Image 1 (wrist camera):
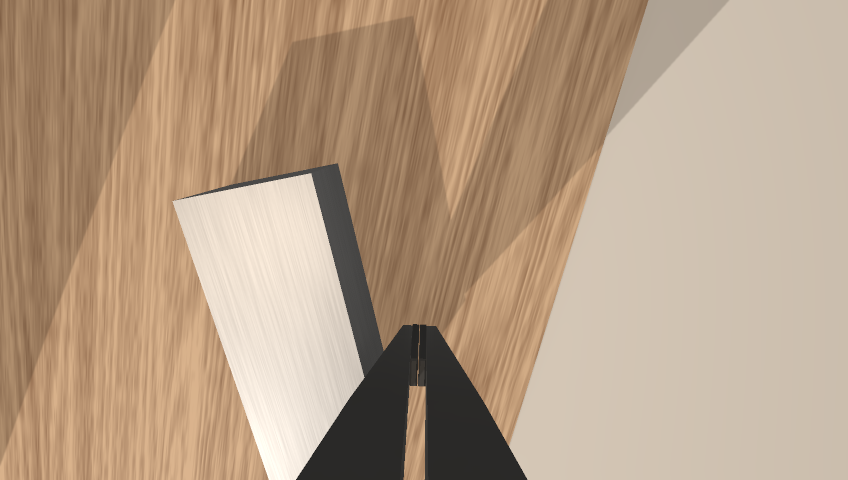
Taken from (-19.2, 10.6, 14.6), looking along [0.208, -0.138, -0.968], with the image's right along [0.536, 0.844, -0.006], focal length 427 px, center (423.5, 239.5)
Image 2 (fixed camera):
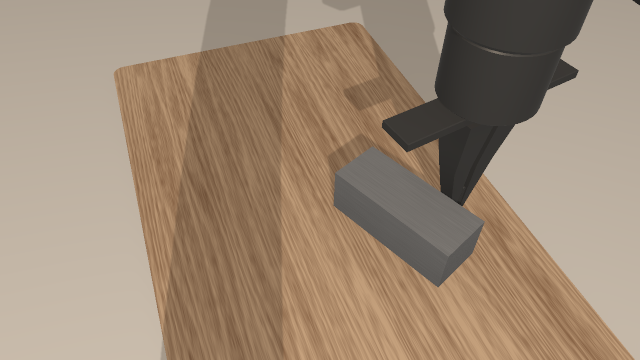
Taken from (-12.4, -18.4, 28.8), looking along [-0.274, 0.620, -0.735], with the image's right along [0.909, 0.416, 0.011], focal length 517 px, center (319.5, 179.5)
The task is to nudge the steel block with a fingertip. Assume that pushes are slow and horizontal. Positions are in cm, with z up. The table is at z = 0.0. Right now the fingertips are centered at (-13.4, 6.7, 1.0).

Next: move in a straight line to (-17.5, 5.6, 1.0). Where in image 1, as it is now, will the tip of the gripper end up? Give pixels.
(325, 258)

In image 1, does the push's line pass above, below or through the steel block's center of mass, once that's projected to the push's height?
Above it

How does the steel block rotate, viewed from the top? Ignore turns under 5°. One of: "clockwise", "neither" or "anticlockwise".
anticlockwise
